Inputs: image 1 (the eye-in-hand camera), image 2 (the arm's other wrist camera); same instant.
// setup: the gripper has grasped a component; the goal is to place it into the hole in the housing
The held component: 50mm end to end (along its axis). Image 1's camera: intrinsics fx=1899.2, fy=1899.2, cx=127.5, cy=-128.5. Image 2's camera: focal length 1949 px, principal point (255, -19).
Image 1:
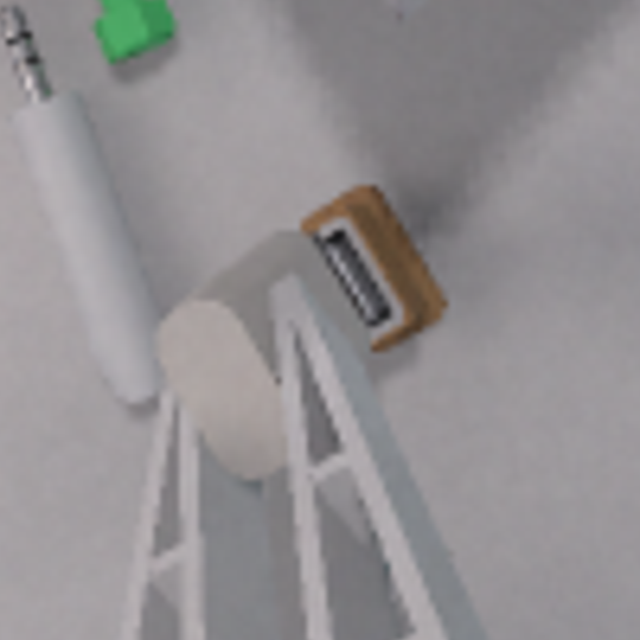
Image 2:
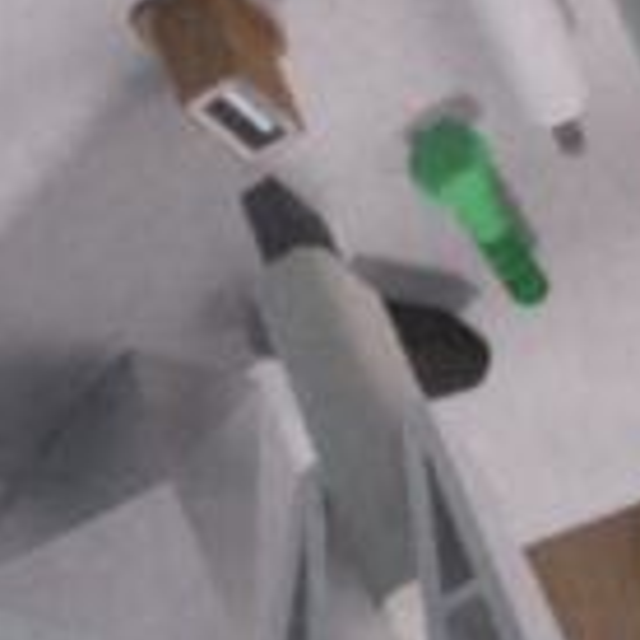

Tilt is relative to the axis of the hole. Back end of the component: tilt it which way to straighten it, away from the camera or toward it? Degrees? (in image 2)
Away from the camera, 4°
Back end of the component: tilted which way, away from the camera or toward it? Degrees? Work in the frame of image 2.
Toward the camera, 4°
